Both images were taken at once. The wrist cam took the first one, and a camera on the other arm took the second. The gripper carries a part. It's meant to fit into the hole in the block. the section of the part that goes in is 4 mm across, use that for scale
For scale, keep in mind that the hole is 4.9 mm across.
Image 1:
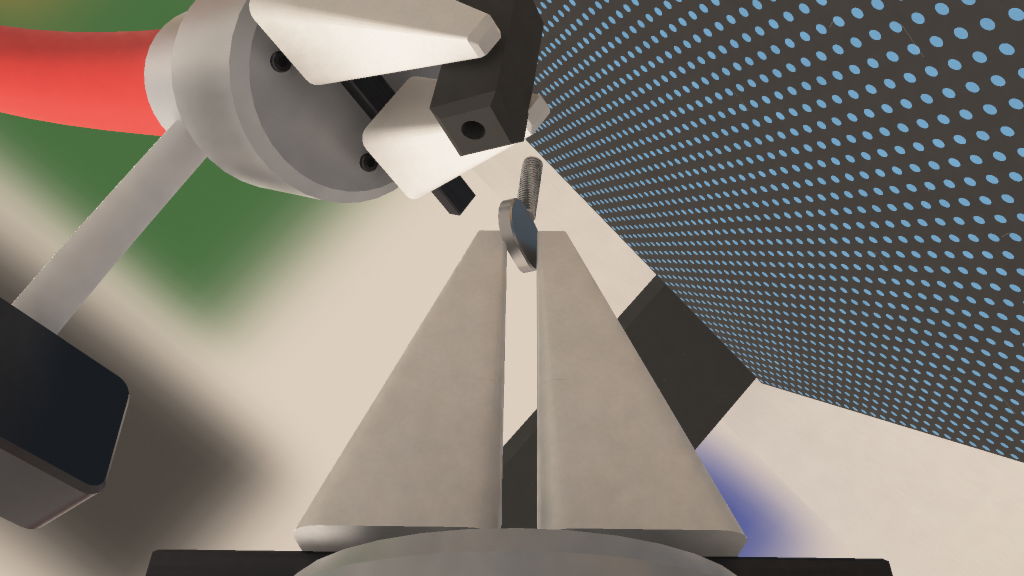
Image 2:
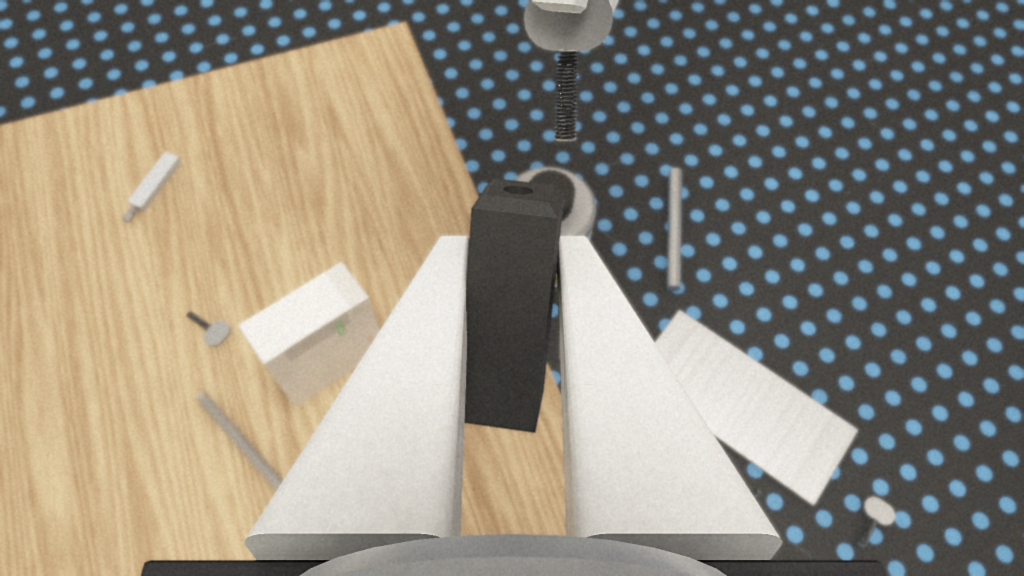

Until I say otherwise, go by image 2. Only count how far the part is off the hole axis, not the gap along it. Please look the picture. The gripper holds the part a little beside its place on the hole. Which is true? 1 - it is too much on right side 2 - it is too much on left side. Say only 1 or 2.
1
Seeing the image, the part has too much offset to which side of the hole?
The right
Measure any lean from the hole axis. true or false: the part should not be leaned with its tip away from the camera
false
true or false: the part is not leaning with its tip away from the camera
true
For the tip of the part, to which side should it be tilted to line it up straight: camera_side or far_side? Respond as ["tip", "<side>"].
["tip", "far_side"]
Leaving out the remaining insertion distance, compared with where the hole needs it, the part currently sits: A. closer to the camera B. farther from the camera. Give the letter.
B
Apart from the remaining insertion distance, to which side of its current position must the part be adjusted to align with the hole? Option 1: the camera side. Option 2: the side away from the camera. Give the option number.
1
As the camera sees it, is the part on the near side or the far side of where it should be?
the far side
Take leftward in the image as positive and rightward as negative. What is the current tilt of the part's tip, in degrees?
-4.3°
